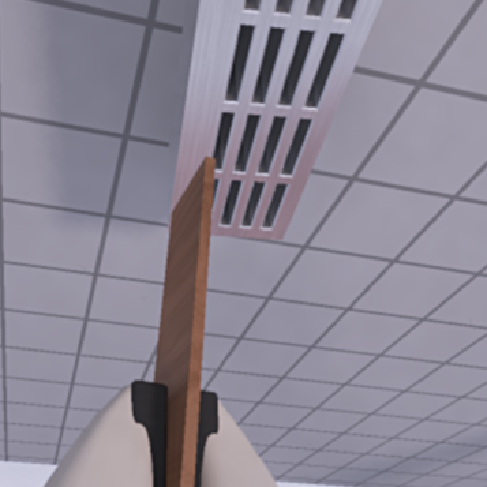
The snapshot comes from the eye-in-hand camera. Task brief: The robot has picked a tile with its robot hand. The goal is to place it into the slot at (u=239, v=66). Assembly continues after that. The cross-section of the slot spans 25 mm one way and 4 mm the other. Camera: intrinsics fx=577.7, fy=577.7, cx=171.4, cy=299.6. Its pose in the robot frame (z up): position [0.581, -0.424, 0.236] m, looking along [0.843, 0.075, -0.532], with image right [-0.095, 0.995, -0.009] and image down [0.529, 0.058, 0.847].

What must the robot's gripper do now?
Swing the tile's back end 5 degrees right and 3 degrees closer to the camera, pivoting on its tip. Twist it 14 degrees counterclockwise, as seen from its back end. Shift the tile 0.0140 m right. Then push it straight in.
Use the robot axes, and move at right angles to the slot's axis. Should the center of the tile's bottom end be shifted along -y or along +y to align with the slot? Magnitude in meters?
0.0137 m +y
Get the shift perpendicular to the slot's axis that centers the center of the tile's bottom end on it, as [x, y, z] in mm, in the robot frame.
[-2.7, 13.7, 0.0]
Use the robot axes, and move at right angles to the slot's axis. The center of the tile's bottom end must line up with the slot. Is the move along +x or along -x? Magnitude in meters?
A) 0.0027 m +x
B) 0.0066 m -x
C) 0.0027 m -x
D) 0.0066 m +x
C
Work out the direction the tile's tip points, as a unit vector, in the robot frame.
[-0.06, 0.07, -1.00]
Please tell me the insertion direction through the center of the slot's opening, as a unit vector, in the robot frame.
[0.00, 0.00, -1.00]
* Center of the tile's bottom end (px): (192, 186)
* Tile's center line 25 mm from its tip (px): (184, 271)
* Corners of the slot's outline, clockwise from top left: (240, 25), (255, 27), (237, 102), (224, 101)
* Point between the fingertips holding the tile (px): (168, 395)
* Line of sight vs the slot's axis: 36 degrees
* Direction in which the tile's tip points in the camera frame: [0.09, -0.87, 0.48]
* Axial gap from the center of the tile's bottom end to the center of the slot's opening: 0.0456 m
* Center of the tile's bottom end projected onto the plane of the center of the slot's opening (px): (190, 70)
